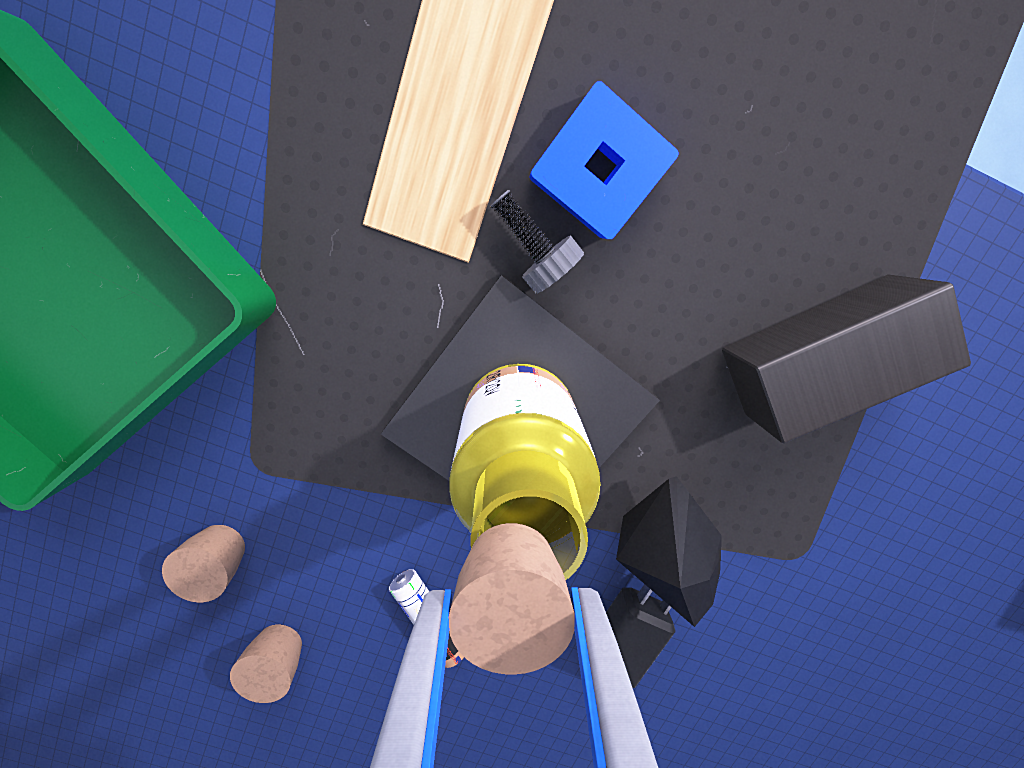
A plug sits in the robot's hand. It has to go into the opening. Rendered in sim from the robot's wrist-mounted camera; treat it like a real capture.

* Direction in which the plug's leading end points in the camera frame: [-0.01, -0.29, 0.96]
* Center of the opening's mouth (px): (529, 542)
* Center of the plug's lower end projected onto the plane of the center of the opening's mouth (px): (510, 556)
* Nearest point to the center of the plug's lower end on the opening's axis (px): (529, 545)
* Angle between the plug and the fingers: 7°
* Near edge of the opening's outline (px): (527, 496)
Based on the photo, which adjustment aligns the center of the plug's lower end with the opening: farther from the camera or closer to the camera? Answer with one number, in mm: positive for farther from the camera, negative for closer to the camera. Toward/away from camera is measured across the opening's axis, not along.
-4
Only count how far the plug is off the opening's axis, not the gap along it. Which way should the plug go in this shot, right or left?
It should go right.
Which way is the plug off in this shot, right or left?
It's off to the left.
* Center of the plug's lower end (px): (510, 559)
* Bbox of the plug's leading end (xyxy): [469, 523, 552, 594]
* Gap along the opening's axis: 1 mm
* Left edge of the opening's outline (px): (478, 544)
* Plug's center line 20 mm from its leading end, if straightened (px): (512, 613)
